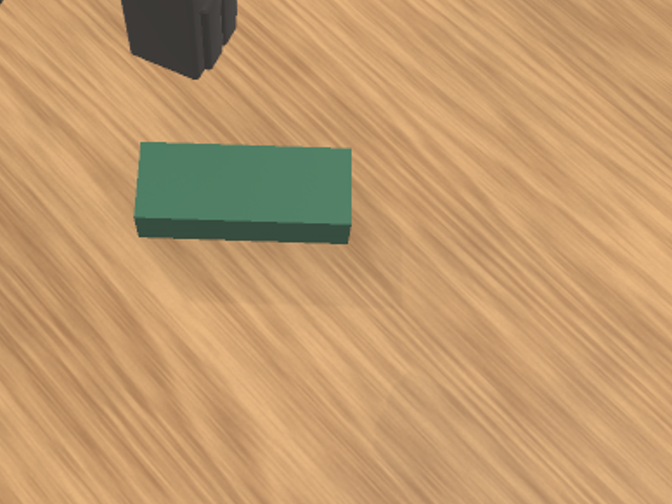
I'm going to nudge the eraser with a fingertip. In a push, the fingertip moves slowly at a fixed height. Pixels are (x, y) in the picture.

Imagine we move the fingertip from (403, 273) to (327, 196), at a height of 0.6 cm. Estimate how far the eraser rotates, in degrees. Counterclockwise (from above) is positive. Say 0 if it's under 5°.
18
